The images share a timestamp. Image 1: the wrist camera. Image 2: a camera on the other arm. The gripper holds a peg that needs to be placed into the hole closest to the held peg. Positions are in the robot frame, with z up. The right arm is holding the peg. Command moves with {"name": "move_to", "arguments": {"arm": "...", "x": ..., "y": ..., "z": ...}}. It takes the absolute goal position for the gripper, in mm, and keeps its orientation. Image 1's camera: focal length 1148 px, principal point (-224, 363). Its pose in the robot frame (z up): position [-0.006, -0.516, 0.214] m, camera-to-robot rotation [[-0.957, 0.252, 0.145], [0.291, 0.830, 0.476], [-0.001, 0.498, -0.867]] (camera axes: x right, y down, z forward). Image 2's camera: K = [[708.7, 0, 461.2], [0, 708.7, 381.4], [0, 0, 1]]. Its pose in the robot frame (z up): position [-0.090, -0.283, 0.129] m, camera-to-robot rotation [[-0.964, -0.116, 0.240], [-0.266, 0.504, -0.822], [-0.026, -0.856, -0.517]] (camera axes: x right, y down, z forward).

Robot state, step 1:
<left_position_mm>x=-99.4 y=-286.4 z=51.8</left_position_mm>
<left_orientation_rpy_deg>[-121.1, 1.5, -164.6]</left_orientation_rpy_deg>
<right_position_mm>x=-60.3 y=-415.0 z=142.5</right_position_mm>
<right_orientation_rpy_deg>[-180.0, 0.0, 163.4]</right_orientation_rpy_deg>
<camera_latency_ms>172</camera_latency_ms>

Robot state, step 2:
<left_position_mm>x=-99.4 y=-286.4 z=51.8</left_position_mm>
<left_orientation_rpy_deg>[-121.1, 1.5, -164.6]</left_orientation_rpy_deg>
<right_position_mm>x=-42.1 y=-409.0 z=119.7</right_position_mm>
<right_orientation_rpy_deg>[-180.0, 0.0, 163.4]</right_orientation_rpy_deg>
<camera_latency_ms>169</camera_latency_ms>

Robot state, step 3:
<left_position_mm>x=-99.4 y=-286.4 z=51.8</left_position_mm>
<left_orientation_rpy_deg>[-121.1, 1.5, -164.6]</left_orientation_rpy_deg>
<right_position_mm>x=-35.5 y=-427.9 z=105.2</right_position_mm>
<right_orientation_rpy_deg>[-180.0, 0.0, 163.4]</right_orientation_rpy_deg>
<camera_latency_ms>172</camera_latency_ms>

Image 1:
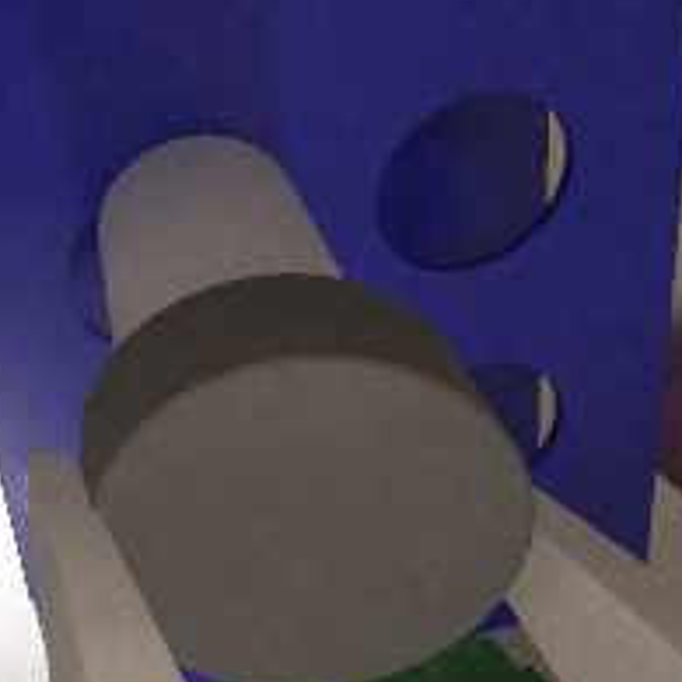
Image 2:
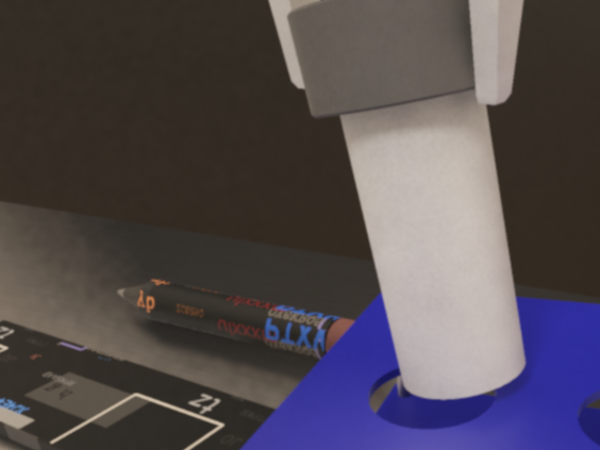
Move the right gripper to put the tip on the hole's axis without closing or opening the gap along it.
{"name": "move_to", "arguments": {"arm": "right", "x": -29.5, "y": -420.5, "z": 105.2}}
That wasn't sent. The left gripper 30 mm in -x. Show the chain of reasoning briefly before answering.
Now at x=-99.4 y=-286.4 z=51.8
Move by x=-30.0 y=0.0 z=0.0
x: -99.4 - 30.0 = -129.4
y: -286.4 + 0.0 = -286.4
z: 51.8 + 0.0 = 51.8
So: {"name": "move_to", "arguments": {"arm": "left", "x": -129.4, "y": -286.4, "z": 51.8}}
